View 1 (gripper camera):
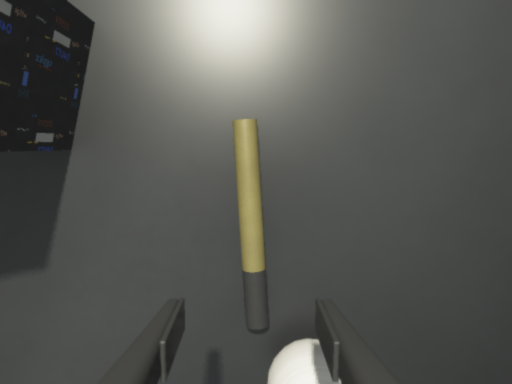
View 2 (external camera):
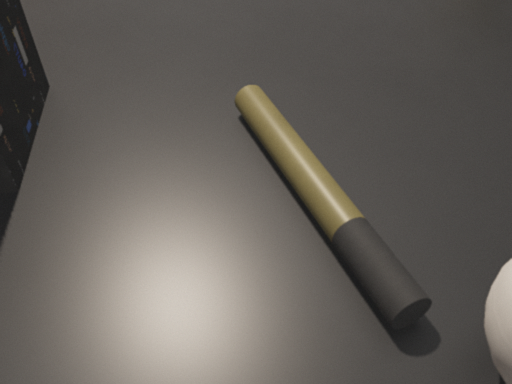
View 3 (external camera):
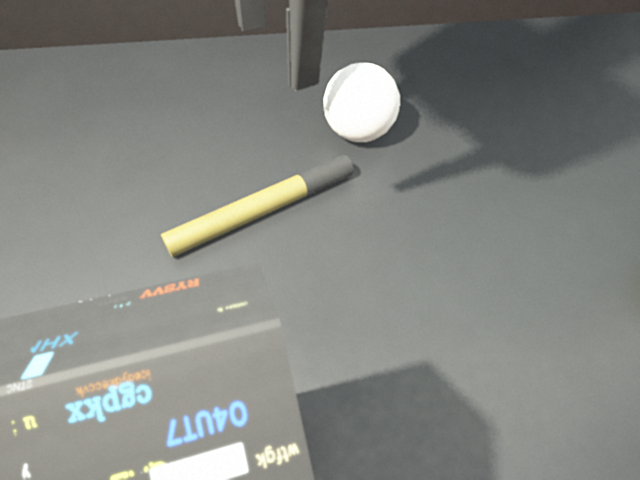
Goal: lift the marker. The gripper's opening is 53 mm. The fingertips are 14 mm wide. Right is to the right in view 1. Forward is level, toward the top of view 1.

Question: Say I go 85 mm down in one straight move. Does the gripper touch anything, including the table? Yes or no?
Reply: No
